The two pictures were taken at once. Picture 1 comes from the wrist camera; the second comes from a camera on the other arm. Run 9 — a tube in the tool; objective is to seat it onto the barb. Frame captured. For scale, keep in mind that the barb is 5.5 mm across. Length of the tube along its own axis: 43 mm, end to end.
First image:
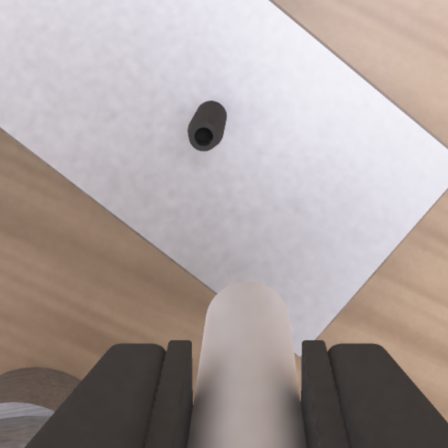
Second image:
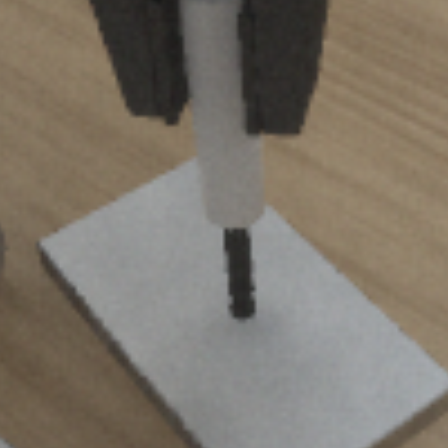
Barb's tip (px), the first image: (203, 136)
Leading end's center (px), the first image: (247, 320)
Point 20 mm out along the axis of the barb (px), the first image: (195, 159)
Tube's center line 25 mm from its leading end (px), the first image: (247, 420)
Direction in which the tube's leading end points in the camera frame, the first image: [0.00, -0.20, 0.98]
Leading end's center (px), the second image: (234, 207)
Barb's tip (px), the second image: (235, 224)
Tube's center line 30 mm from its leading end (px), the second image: (221, 58)
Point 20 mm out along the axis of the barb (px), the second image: (229, 146)
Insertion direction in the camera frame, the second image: [0.08, 0.73, 0.68]
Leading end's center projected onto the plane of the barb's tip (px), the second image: (242, 306)
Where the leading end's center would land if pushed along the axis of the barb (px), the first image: (247, 260)
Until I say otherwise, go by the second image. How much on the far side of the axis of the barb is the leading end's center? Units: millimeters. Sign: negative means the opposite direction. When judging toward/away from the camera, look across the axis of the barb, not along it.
-19.4
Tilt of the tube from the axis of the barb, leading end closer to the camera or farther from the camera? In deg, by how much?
0°
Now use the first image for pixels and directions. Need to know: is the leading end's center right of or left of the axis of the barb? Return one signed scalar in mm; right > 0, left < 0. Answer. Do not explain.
6.3
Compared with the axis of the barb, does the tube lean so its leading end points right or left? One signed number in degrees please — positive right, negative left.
0
